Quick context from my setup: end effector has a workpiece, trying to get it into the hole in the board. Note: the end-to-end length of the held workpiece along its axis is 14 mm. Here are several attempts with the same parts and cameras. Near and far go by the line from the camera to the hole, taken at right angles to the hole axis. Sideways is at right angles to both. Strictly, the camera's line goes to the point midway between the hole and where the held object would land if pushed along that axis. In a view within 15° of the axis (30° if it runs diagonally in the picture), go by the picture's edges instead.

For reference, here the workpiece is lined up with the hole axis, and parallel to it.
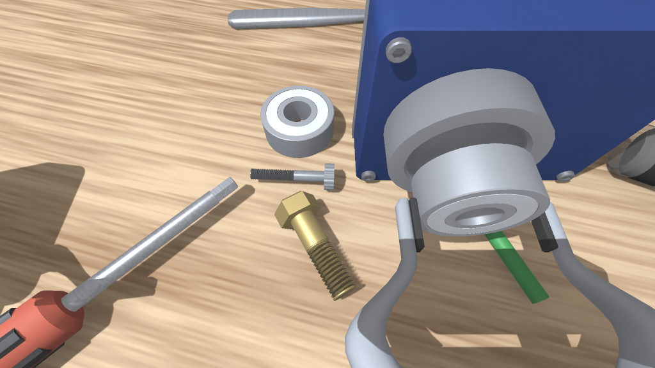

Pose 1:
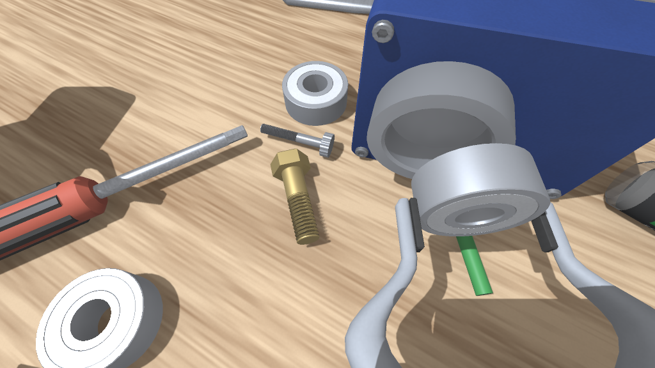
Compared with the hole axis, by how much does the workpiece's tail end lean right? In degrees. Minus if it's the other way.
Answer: 15
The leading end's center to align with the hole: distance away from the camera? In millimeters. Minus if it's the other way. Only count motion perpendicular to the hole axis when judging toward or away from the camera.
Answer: 2.5
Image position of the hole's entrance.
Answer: (434, 147)
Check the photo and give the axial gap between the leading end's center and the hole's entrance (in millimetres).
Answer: 13.4

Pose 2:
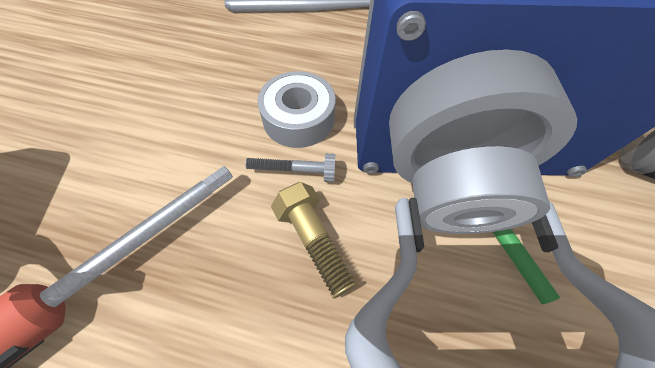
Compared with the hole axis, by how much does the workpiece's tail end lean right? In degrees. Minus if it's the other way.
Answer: -3
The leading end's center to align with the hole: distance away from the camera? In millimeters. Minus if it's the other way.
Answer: -5.4
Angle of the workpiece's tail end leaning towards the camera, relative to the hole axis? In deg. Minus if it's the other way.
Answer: -2
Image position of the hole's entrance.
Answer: (475, 152)
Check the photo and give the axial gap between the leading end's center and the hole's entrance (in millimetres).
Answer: 4.8

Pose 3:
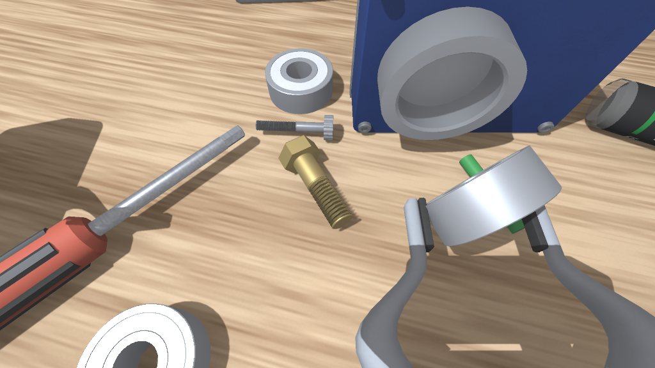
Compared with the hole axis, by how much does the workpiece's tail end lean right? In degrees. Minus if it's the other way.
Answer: 18
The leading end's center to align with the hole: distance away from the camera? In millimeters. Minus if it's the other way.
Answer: 0.0
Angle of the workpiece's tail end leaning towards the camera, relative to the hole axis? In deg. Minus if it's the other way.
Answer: -29
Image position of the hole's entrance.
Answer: (448, 98)
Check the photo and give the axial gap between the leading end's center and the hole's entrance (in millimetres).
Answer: 33.8

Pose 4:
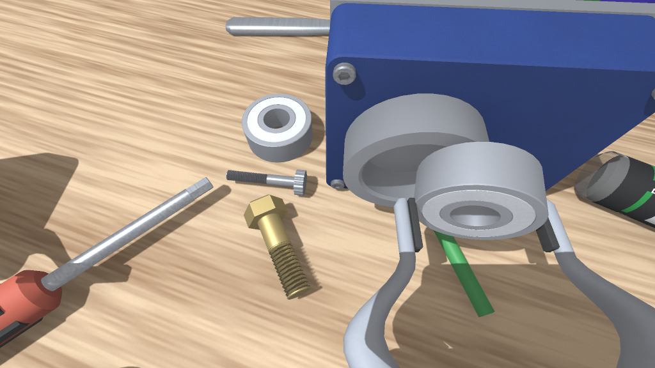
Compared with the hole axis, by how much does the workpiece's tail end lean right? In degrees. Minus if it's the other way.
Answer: -9
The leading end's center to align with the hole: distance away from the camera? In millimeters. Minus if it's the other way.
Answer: 0.6
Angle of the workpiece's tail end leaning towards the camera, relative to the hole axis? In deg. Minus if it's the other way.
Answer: 4
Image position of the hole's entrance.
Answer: (413, 177)
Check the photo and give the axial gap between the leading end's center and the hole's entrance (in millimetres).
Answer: 3.1

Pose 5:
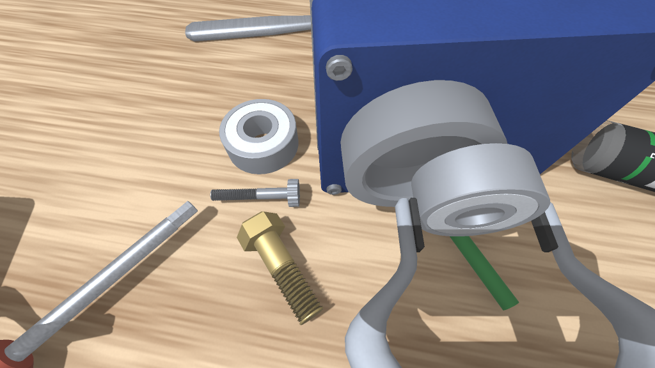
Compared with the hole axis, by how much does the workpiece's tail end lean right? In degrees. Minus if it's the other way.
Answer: -4
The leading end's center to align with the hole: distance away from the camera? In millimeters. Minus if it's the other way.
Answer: -6.6
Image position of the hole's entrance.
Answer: (422, 174)
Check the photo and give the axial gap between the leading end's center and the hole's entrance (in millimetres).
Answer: 2.1

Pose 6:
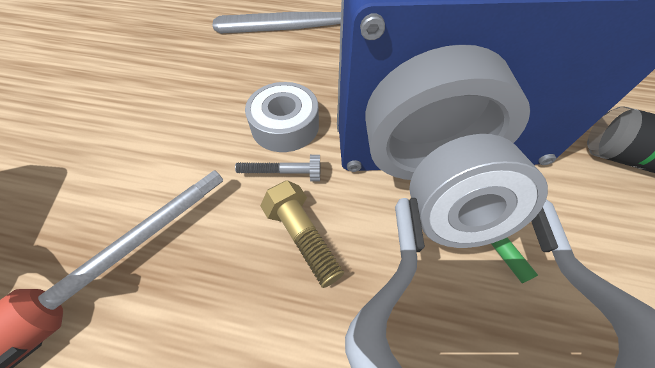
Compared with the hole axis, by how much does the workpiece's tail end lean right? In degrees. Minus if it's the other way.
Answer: 8
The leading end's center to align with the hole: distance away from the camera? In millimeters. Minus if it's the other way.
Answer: -7.4
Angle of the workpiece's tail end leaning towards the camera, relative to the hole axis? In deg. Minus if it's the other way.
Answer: 16
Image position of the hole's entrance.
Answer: (444, 140)
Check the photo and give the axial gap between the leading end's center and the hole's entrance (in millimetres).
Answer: 12.4

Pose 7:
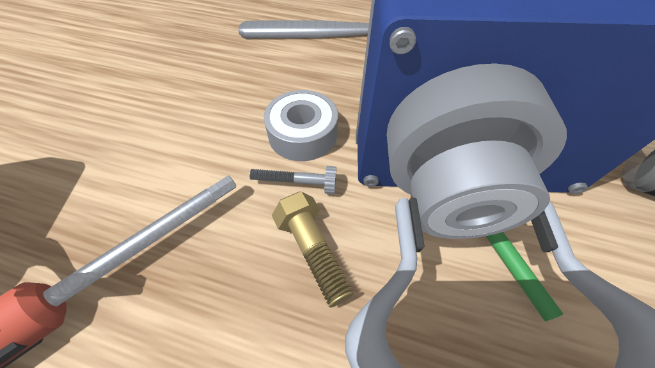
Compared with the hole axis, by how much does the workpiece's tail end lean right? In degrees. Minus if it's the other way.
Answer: 3
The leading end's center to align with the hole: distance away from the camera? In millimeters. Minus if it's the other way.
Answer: -3.6
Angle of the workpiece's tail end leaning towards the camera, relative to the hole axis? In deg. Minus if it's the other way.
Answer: -2
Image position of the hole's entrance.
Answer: (470, 162)
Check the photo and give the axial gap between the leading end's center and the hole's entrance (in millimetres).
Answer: 2.8
